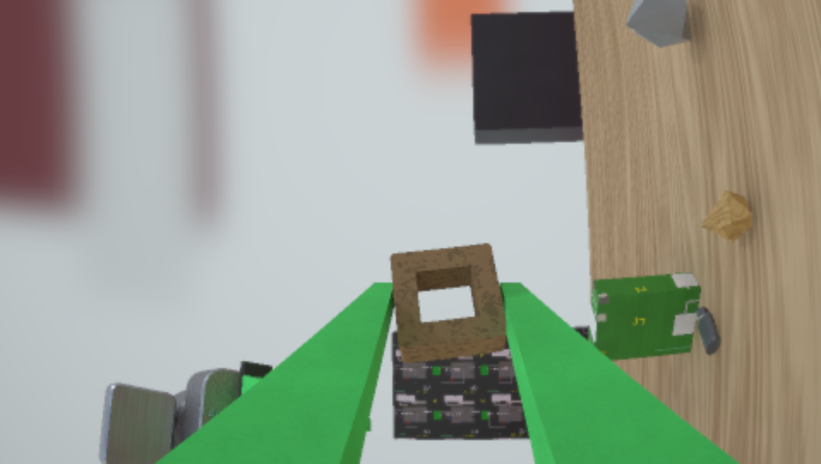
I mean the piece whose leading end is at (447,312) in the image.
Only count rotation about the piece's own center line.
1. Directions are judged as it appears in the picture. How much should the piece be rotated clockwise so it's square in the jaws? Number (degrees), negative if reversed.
+7
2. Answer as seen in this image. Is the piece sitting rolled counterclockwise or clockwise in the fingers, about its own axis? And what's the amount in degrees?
7° counterclockwise
